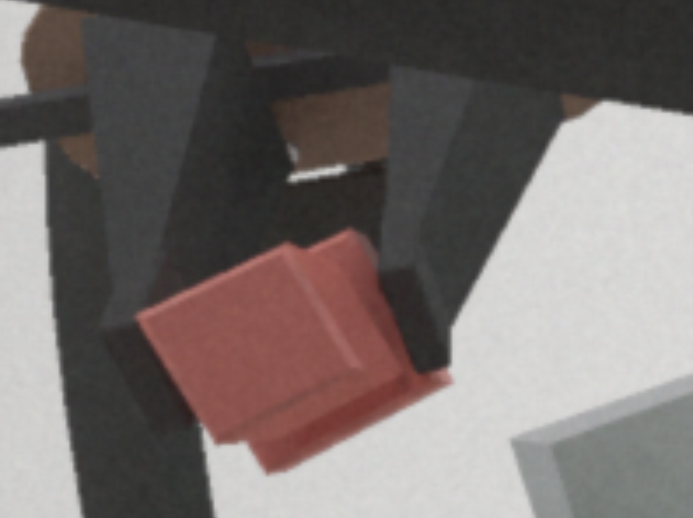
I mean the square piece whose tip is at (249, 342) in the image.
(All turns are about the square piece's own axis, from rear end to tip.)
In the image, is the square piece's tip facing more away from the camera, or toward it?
Toward

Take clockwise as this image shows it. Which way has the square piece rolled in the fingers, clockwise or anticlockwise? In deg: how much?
16 degrees anticlockwise
